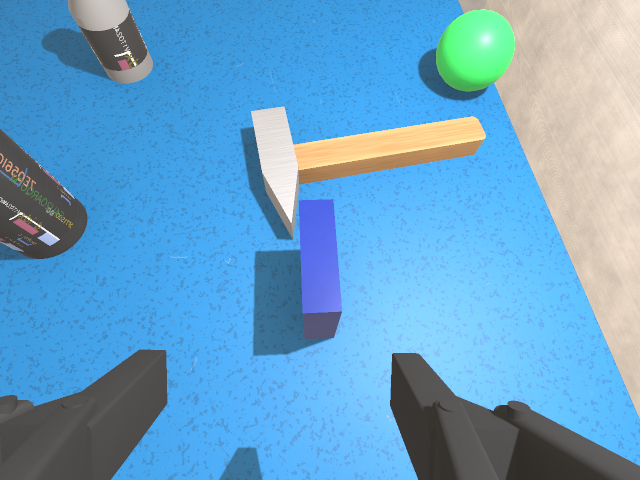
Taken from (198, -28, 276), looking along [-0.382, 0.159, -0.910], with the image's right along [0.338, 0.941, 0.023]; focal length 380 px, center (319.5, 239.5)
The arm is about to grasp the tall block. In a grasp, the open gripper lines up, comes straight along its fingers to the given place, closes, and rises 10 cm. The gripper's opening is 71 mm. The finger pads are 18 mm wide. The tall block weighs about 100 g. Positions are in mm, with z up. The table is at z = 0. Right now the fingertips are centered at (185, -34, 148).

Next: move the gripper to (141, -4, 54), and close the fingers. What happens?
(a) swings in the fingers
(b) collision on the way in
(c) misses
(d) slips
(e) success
e

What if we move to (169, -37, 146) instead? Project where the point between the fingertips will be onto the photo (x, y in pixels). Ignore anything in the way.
(259, 334)

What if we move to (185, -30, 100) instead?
(296, 384)

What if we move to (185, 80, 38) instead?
(466, 328)

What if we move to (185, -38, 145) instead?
(269, 383)
